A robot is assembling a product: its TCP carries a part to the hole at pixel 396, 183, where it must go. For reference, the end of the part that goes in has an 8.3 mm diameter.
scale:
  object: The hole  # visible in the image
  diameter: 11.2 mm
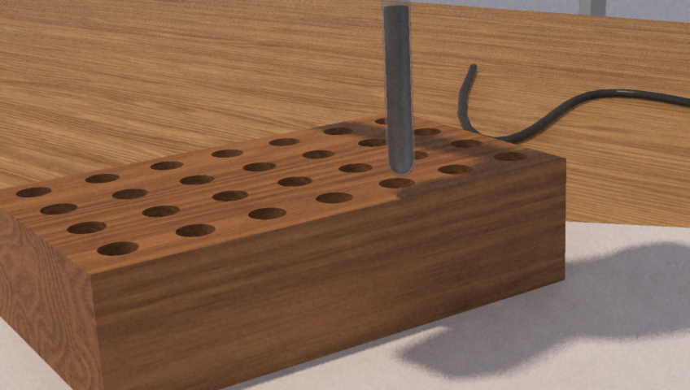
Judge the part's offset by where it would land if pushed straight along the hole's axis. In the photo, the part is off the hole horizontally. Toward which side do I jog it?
The left side
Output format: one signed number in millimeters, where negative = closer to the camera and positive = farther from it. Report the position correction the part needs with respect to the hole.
13.7
